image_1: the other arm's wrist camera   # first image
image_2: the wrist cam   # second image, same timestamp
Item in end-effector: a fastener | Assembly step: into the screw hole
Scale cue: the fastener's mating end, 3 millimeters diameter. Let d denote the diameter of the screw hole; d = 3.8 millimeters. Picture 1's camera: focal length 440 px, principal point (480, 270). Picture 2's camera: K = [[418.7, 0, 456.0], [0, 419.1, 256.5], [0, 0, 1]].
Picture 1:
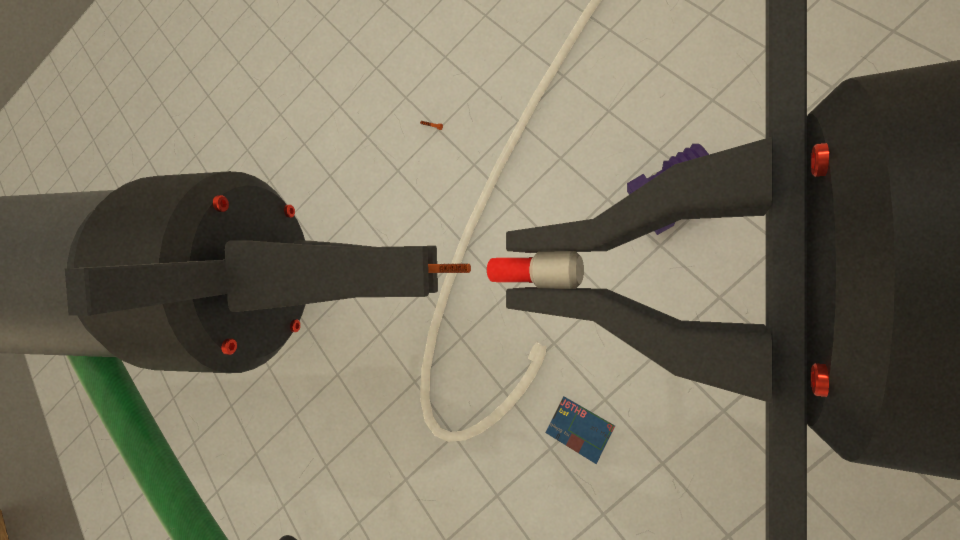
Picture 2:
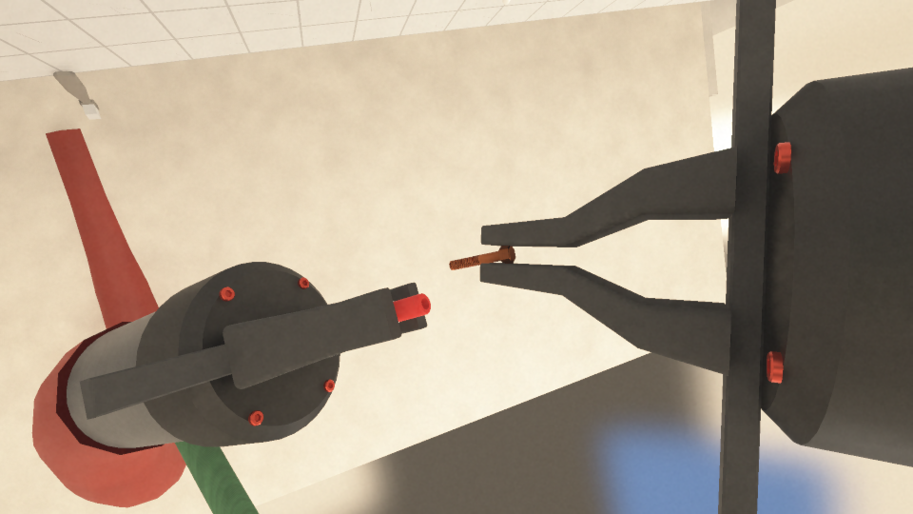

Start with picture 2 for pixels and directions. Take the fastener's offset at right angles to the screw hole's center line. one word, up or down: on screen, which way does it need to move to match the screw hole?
down
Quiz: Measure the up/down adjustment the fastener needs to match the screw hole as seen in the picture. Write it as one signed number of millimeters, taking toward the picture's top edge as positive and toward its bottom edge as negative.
-8.6 mm
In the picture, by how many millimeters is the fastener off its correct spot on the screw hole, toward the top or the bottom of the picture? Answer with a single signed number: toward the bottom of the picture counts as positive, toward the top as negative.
-8.6 mm
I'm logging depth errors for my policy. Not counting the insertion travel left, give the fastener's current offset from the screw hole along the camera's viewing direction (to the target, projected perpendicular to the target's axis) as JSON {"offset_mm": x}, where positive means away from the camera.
{"offset_mm": 0.9}
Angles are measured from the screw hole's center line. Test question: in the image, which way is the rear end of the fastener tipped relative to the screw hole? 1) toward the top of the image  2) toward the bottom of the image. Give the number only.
2
